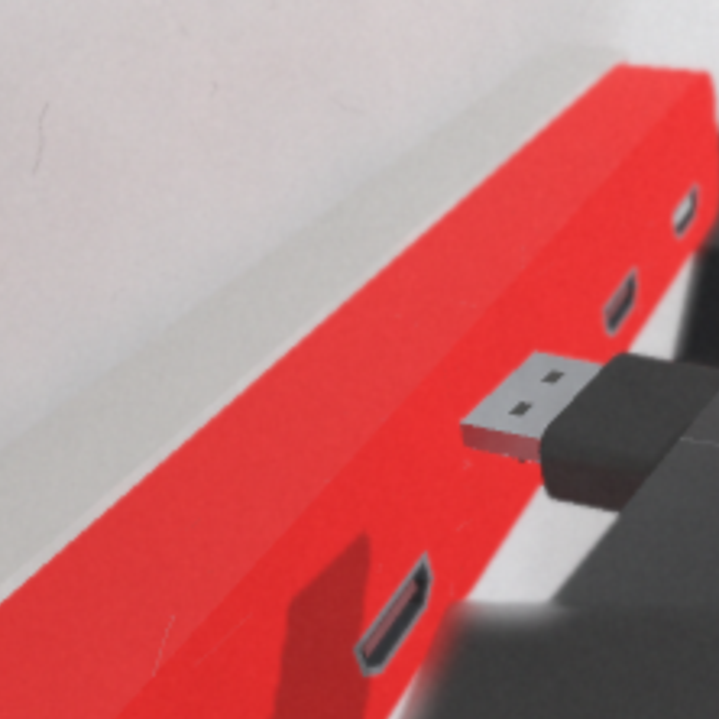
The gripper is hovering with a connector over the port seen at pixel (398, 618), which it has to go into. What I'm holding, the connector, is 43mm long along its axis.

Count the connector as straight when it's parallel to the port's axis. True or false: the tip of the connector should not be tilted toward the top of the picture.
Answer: True
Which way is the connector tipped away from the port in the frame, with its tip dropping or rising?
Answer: rising
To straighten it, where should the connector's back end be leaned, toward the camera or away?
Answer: It should be leaned away from the camera.
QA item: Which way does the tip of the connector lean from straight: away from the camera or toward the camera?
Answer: The tip leans 4° away from the camera.
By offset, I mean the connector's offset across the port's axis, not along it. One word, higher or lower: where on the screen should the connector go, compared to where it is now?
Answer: lower
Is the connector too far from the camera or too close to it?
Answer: Too close to the camera, by 15 mm.
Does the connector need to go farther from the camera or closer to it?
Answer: Farther from the camera, by 15 mm.
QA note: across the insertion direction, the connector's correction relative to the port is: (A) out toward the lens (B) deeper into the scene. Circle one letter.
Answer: B
